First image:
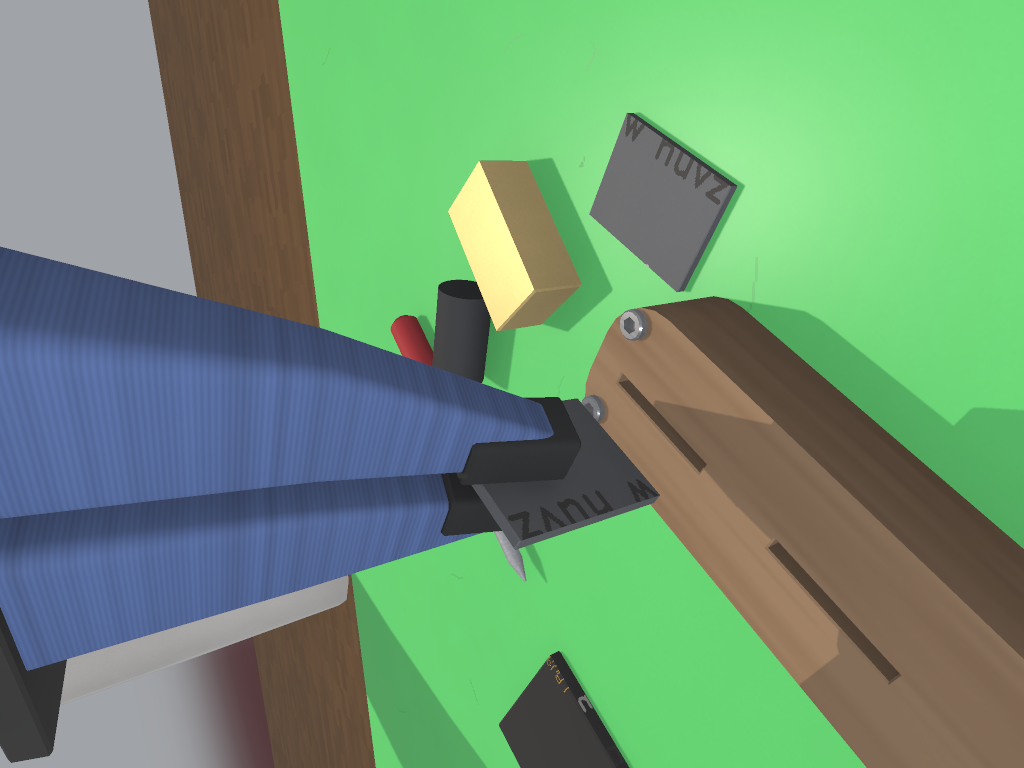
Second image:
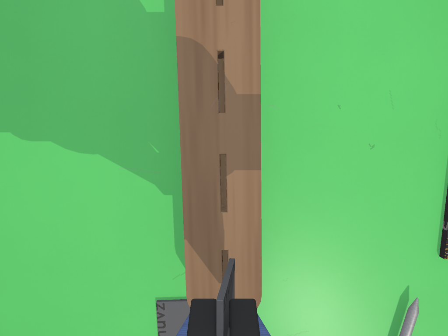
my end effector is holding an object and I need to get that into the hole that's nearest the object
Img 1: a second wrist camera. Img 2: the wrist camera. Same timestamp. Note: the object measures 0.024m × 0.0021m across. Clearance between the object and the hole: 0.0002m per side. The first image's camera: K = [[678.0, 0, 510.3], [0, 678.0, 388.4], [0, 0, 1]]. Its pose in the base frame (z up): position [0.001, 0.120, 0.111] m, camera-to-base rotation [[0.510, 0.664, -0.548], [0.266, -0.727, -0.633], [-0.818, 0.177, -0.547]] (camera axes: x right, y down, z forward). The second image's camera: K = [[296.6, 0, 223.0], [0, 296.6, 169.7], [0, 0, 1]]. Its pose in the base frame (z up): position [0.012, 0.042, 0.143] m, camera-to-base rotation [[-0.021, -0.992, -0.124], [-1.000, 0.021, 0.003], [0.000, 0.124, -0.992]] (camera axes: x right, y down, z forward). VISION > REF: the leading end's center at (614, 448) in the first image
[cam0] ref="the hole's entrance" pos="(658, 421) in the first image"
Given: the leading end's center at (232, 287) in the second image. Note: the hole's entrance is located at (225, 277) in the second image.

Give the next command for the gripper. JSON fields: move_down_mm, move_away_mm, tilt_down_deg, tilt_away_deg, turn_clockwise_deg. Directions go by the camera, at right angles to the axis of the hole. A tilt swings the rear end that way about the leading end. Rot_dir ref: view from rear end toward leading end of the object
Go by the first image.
{"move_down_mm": -2.4, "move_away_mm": -1.5, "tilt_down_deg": 3, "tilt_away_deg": 8, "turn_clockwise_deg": -1}
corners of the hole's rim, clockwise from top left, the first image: (621, 373), (704, 464), (698, 473), (617, 382)
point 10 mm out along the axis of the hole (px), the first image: (619, 432)
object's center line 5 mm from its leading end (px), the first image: (595, 452)
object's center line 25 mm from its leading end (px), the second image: (223, 325)
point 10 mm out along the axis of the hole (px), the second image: (225, 289)
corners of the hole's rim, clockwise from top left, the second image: (222, 250), (227, 250), (228, 303), (223, 303)
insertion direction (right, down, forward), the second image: [0.00, -0.12, 0.99]
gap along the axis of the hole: 10.8 mm
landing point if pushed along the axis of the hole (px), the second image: (231, 274)
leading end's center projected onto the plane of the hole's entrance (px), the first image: (656, 435)
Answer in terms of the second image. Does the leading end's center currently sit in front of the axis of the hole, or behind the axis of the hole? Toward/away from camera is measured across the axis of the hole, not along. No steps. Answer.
in front
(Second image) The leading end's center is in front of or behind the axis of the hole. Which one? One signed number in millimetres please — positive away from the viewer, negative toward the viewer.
-1.2
